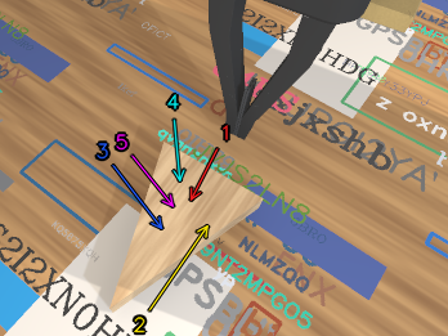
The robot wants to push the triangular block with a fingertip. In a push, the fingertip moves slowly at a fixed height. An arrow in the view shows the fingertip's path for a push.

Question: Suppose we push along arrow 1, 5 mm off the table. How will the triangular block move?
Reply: It slides along with almost no turn.

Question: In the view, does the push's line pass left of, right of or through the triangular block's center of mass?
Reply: Through it

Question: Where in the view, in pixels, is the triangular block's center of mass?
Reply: (181, 215)

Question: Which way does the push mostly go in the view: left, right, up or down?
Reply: down
